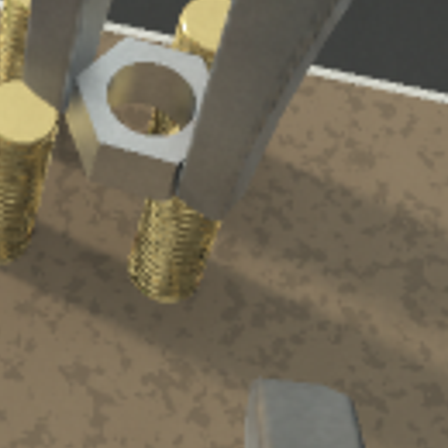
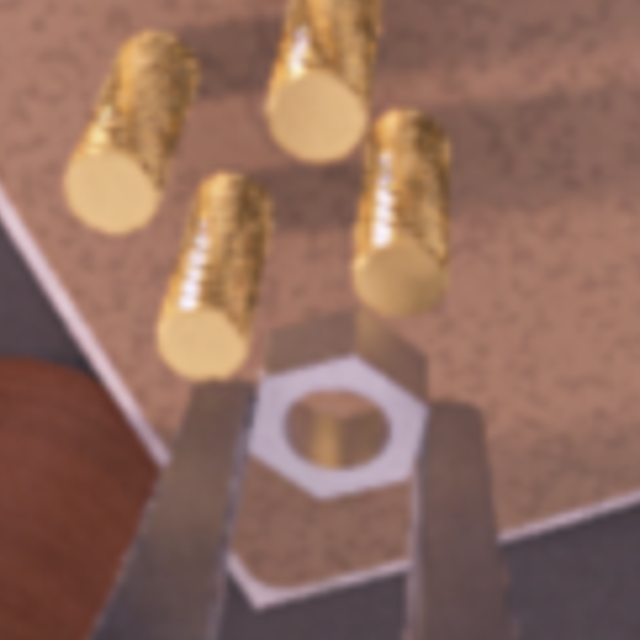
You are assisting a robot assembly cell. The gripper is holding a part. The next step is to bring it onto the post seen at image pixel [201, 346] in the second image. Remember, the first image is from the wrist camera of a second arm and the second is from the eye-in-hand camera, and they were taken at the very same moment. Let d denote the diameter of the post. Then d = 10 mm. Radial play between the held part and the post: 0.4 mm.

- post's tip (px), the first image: (20, 111)
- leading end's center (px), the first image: (139, 139)
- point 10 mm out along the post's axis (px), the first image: (31, 63)
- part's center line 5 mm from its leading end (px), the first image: (146, 115)
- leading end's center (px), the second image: (342, 376)
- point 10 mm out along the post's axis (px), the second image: (187, 405)
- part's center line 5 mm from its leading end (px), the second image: (339, 407)
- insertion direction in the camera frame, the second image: [0.11, -0.41, 0.91]
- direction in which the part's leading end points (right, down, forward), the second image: [0.11, -0.41, 0.91]
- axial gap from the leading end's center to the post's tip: 6.1 mm
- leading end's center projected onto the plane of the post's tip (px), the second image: (346, 340)
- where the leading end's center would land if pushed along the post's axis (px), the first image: (131, 168)

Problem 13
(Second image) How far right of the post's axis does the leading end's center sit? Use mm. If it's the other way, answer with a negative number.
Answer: 14.9

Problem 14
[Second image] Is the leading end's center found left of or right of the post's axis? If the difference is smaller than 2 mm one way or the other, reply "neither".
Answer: right

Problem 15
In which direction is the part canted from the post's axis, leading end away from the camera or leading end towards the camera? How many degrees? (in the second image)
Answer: 0 degrees

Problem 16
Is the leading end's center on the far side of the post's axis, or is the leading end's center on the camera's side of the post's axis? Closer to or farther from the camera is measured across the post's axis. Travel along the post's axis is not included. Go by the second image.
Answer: camera's side
